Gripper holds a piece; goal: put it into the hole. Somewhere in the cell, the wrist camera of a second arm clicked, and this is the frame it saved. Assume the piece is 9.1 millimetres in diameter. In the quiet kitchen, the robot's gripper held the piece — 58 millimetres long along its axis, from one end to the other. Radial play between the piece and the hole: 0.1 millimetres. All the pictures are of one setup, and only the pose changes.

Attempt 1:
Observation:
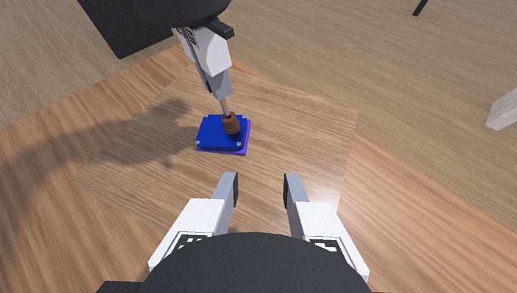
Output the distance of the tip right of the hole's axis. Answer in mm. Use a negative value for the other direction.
0.0

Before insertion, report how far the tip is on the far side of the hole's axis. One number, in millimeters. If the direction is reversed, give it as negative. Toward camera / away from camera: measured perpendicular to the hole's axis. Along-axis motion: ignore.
0.0

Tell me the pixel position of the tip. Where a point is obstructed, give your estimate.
(227, 113)

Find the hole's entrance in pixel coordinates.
(228, 116)

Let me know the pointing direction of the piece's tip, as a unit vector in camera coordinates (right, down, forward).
[0.09, 0.52, 0.85]

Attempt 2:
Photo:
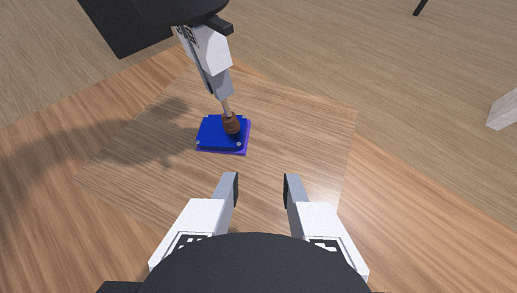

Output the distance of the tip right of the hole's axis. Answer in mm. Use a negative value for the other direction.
1.9

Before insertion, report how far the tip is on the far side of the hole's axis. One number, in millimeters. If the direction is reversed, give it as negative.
-4.9

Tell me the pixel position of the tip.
(229, 115)

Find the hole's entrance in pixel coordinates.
(228, 116)

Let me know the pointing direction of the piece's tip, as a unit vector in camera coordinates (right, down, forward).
[0.12, 0.54, 0.83]

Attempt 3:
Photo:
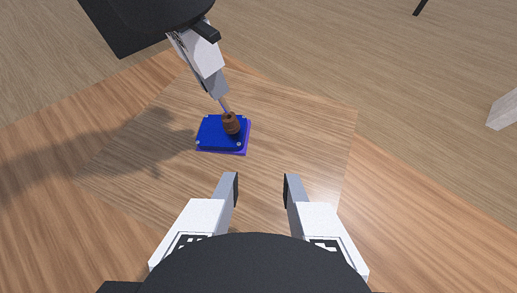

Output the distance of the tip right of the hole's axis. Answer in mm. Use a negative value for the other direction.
2.4

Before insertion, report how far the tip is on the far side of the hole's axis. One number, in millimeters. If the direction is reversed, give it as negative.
-1.2

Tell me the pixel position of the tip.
(227, 110)

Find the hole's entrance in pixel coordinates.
(228, 116)

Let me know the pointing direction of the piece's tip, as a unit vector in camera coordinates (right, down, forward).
[0.21, 0.43, 0.88]

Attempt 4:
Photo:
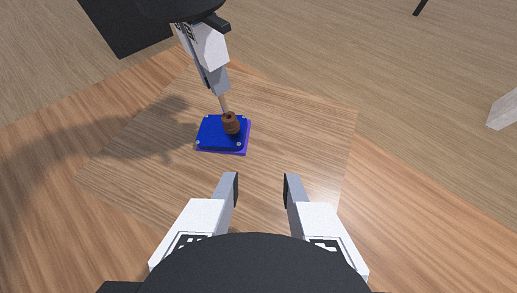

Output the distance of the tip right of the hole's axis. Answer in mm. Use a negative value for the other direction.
-0.6

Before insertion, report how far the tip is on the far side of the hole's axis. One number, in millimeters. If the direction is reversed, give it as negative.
5.0

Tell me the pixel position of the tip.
(225, 110)

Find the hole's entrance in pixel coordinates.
(228, 116)

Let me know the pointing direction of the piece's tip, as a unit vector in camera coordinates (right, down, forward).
[0.10, 0.57, 0.82]

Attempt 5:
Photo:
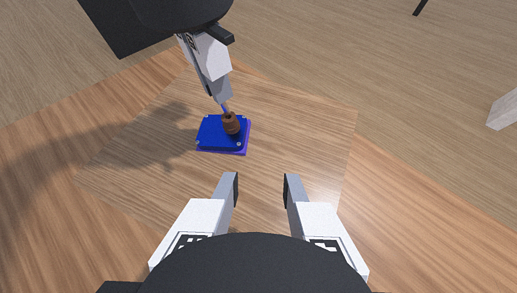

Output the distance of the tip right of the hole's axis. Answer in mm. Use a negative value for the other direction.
1.1

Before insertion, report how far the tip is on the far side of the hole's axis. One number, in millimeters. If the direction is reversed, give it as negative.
2.0

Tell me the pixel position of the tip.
(227, 112)

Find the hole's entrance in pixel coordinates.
(228, 116)

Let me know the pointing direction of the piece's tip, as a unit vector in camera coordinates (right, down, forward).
[0.10, 0.38, 0.92]

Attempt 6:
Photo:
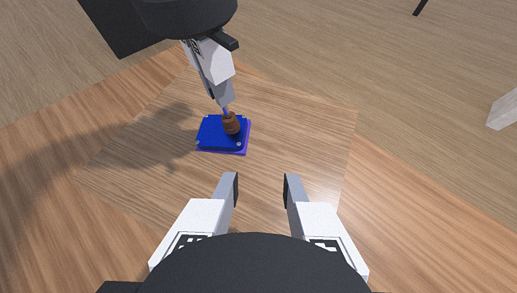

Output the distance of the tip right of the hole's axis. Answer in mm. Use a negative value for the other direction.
0.0

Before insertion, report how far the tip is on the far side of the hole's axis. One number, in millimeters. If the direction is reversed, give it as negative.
0.0

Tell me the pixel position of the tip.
(227, 115)

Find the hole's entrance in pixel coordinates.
(228, 116)

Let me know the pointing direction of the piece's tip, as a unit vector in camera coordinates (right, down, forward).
[0.04, 0.41, 0.91]
